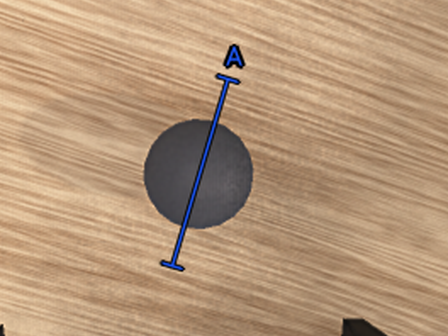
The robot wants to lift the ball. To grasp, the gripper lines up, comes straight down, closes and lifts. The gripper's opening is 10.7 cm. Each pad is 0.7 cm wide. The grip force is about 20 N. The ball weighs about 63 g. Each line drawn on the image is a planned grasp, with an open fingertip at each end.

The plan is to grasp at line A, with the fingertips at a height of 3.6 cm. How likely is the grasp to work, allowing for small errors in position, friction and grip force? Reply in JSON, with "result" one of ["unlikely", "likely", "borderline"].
{"result": "likely"}
